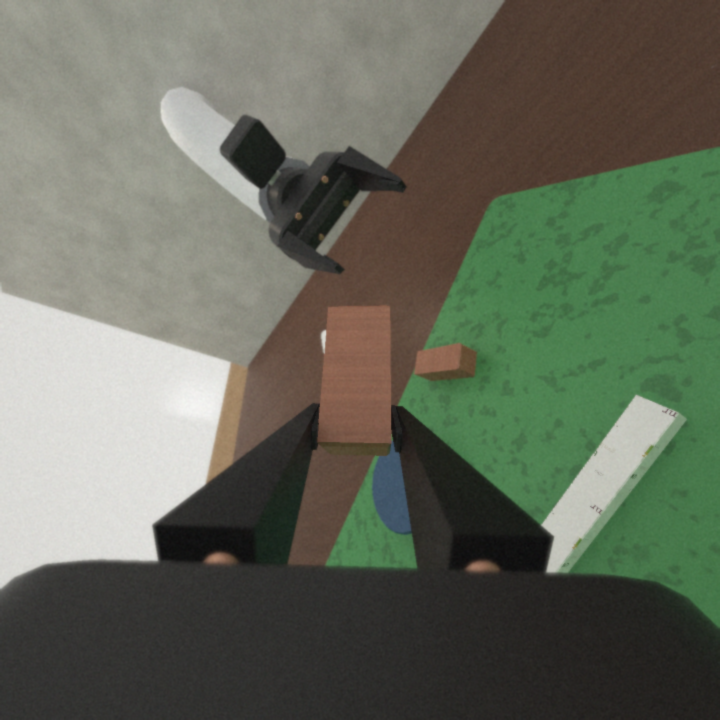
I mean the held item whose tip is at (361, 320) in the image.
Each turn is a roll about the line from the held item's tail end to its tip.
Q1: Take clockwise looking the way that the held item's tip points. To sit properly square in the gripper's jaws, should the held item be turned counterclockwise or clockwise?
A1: clockwise
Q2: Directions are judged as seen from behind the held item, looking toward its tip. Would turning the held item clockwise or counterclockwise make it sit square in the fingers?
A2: clockwise
